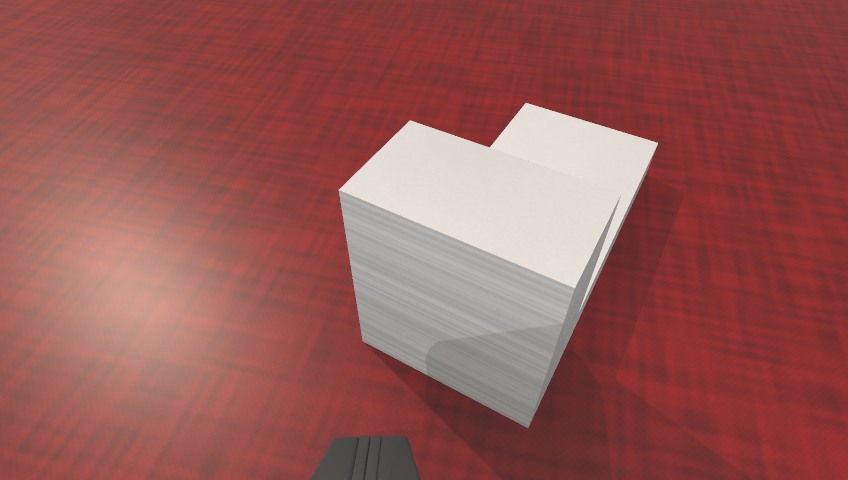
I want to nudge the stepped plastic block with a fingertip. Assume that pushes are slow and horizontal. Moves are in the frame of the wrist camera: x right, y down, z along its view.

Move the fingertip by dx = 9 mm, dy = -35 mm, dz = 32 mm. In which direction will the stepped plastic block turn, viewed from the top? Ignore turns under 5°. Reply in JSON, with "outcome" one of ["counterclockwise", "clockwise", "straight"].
{"outcome": "clockwise"}

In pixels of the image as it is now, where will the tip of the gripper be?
(415, 269)

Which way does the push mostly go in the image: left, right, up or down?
up

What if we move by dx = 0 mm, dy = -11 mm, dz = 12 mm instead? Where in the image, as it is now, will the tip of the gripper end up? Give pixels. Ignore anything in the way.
(376, 374)

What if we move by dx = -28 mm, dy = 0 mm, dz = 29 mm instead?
(274, 402)

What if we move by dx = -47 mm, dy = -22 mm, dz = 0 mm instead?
(143, 338)

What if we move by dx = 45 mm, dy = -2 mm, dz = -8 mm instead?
(599, 448)
